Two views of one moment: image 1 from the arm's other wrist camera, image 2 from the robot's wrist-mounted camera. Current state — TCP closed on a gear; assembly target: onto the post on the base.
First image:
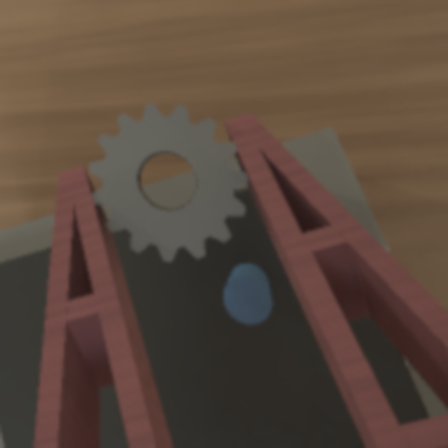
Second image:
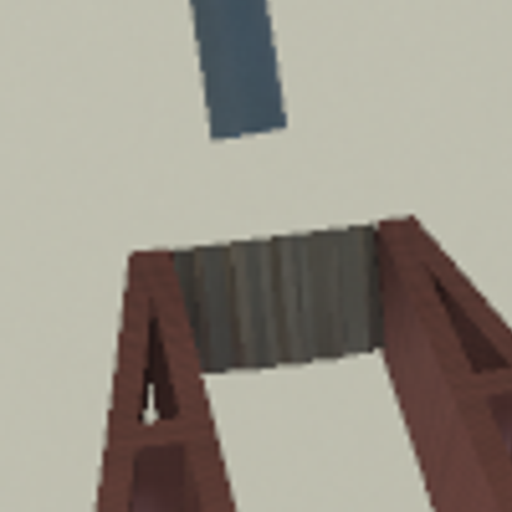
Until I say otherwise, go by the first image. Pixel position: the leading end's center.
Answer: (168, 180)
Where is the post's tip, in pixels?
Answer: (247, 299)
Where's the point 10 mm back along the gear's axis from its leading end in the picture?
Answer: (167, 180)
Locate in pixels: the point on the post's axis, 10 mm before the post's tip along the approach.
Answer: (247, 304)
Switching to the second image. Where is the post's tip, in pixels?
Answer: (249, 134)
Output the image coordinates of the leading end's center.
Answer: (268, 237)
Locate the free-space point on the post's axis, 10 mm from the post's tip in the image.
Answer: (264, 241)
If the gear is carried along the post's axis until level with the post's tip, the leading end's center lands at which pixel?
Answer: (254, 137)
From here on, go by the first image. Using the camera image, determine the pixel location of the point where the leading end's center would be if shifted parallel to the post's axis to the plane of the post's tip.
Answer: (173, 183)
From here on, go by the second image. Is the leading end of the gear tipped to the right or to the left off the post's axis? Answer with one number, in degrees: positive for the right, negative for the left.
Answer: 2
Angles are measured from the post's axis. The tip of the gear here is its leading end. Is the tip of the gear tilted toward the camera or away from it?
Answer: away
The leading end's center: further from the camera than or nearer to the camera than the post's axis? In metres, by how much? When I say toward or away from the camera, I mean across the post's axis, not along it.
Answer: 0.0204 m further
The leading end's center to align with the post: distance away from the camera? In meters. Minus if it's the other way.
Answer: -0.0204
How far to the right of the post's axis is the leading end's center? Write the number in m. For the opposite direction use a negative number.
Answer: 0.0004
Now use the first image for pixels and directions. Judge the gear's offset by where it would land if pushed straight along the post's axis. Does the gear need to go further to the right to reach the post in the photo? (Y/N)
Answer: Y
